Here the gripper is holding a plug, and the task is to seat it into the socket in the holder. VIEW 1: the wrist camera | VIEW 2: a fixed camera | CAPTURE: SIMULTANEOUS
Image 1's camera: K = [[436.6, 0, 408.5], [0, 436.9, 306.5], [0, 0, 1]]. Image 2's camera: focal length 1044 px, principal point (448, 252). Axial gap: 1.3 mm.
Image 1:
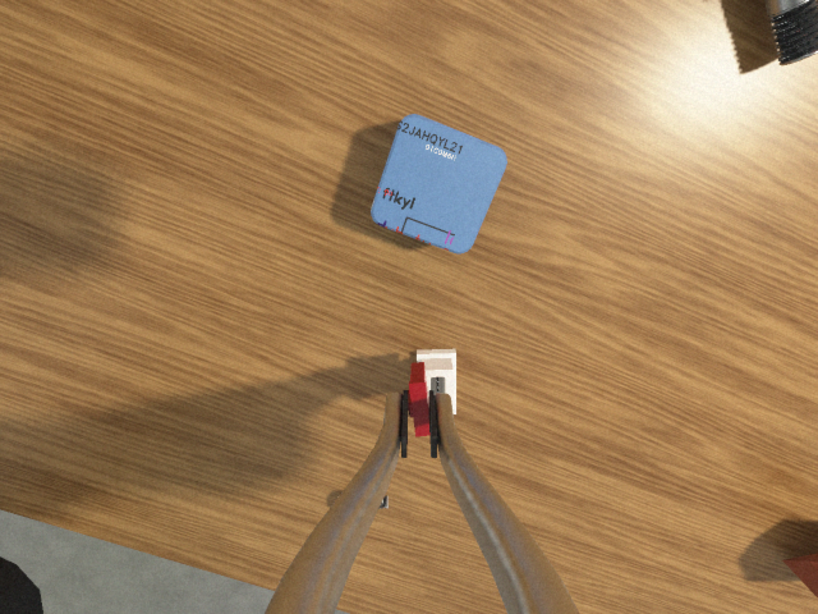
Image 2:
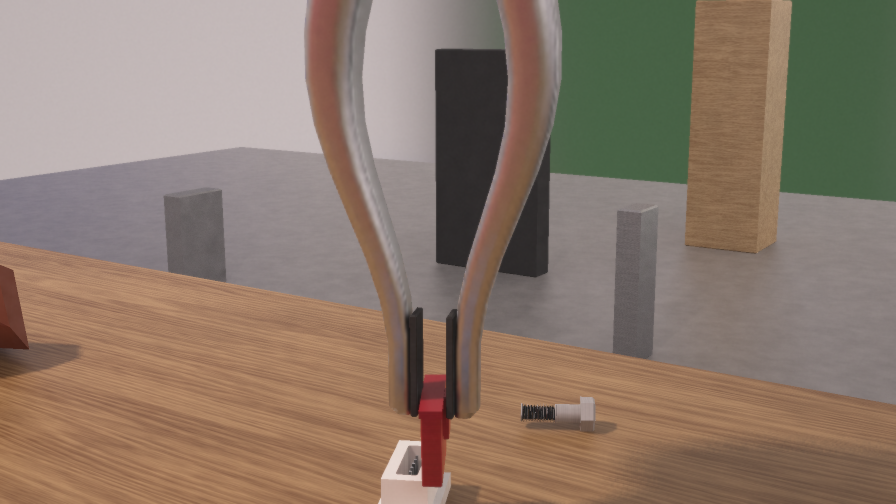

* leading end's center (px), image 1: (420, 384)
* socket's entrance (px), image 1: (438, 397)
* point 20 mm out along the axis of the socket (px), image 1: (441, 429)
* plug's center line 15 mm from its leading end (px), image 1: (420, 401)
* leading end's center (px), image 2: (434, 468)
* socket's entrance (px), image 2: (412, 459)
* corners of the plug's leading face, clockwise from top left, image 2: (427, 449), (446, 449), (442, 488), (421, 487)
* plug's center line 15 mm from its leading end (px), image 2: (433, 414)
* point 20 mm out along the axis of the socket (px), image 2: (412, 386)
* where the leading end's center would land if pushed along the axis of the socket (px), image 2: (434, 472)
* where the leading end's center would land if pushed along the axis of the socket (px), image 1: (420, 382)
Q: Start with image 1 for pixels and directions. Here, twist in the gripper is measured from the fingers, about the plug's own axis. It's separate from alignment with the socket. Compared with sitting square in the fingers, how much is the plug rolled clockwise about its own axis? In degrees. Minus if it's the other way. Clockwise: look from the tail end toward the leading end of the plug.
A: -7.4
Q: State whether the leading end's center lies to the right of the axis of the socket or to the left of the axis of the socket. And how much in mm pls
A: 7 mm left
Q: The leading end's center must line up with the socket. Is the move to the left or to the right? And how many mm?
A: 7 mm right
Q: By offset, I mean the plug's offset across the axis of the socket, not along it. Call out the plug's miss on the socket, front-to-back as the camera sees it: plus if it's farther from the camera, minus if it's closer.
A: -7 mm
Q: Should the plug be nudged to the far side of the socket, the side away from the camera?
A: Yes
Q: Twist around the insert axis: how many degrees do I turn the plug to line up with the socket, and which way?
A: 4.9°, clockwise
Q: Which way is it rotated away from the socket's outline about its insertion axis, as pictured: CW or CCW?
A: CCW
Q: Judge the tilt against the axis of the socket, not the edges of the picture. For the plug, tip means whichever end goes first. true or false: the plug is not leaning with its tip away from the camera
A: false
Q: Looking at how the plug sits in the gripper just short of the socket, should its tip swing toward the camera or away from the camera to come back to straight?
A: Its tip should swing 7.3° toward the camera.
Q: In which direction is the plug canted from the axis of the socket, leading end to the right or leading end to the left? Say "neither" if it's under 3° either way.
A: neither
